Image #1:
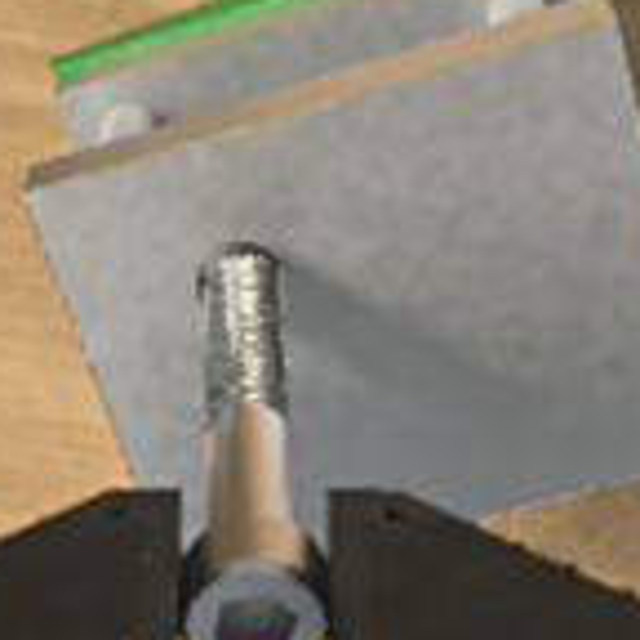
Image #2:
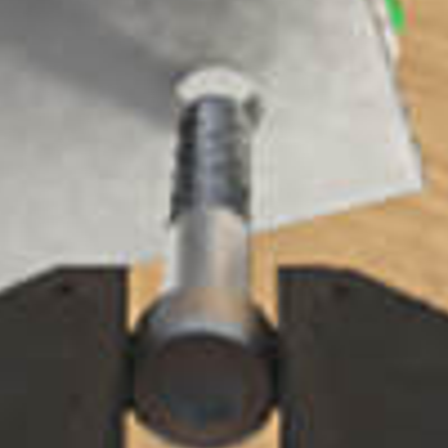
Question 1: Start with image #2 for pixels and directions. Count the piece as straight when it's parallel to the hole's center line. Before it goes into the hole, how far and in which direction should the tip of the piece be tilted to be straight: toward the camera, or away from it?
5° toward the camera
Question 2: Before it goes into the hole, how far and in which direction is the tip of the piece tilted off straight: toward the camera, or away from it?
5° away from the camera
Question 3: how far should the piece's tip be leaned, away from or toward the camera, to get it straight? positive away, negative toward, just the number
-5°
